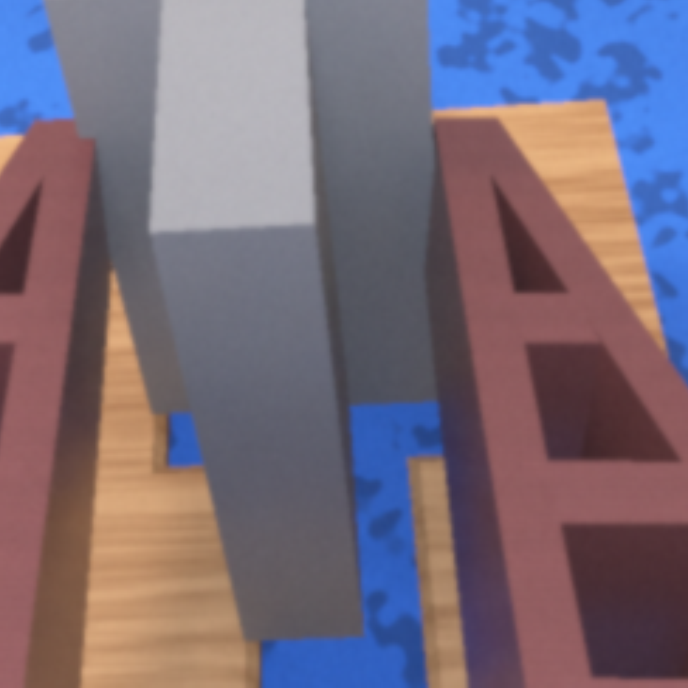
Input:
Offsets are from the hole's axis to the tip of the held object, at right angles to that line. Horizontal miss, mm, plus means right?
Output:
-2.6 mm

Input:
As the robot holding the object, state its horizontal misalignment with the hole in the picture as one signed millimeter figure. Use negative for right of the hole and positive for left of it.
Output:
+2.6 mm

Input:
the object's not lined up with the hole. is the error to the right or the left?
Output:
to the left

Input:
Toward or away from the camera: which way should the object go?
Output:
Toward the camera
